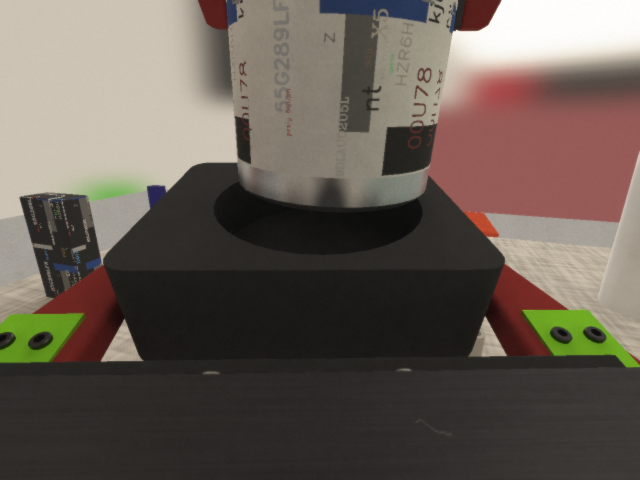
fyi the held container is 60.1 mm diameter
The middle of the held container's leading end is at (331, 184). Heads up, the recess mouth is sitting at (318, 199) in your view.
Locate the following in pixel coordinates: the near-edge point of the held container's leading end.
(332, 212)
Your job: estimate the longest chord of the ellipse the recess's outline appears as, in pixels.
208 px
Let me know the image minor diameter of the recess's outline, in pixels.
87 px
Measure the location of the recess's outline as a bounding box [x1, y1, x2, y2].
[214, 167, 422, 254]
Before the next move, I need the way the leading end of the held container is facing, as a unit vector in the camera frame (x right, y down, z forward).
[-0.04, 0.91, 0.41]
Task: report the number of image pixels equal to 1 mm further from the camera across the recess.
1.2
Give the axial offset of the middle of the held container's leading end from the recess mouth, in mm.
3.6 mm
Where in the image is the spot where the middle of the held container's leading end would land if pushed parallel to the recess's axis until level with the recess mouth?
(331, 194)
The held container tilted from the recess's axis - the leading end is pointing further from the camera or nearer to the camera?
Nearer
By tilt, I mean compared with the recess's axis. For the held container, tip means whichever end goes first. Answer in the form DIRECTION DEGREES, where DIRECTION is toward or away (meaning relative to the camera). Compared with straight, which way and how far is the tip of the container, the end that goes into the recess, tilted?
toward 6
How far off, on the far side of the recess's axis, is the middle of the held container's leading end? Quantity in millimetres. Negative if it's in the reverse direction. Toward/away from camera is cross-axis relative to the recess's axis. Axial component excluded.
+4.6
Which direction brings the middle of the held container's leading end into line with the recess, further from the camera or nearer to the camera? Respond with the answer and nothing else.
Nearer
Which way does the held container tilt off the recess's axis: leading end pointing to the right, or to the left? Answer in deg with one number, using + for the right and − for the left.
-1
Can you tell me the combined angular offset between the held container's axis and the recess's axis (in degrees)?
6°
